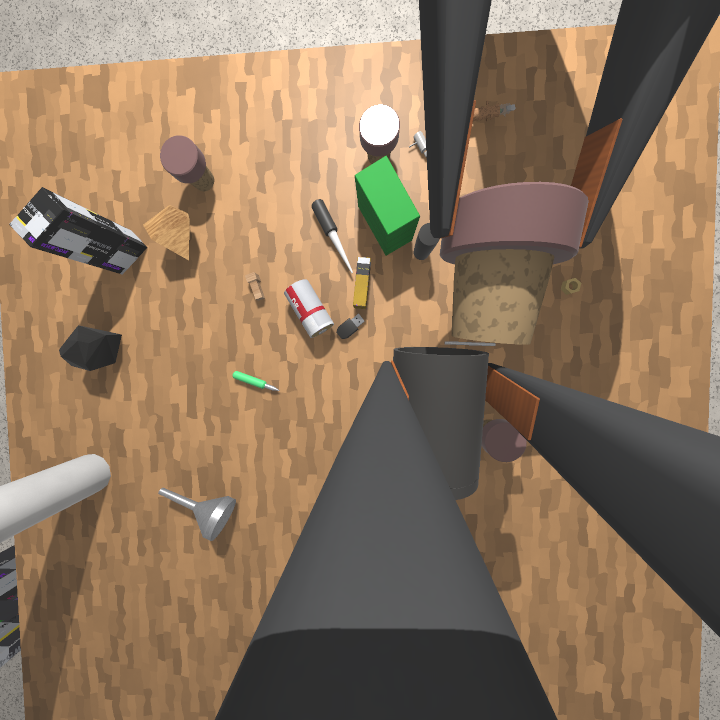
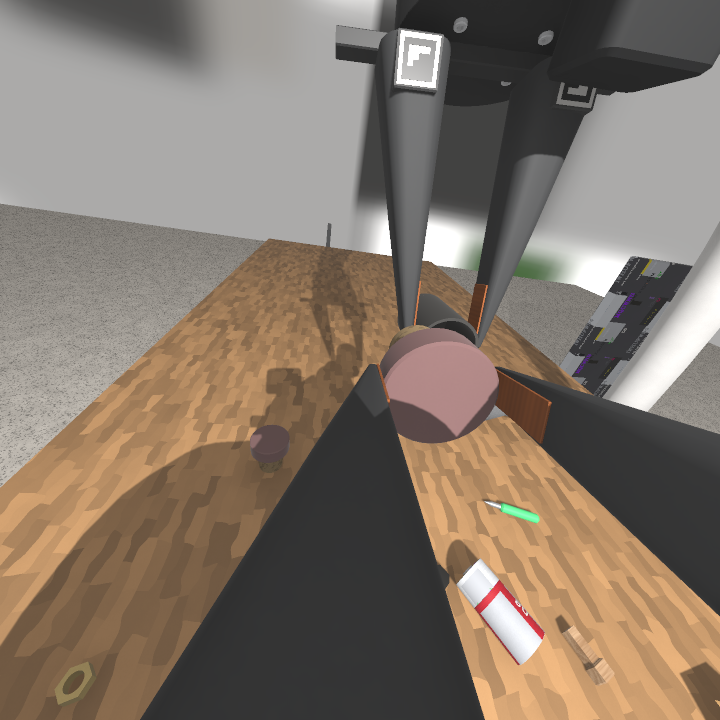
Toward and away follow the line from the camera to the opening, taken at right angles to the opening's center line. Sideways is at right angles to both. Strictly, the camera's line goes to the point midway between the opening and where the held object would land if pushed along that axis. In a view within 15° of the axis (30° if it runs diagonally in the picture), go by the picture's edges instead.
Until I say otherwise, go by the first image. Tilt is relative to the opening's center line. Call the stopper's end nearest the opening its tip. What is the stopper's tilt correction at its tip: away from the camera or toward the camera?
The tip needs 2° toward the camera.

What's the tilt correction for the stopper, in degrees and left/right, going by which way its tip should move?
4° right

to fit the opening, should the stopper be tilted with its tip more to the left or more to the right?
right

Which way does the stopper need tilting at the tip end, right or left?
Right

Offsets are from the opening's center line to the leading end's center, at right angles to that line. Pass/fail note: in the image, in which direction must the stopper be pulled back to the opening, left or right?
Left
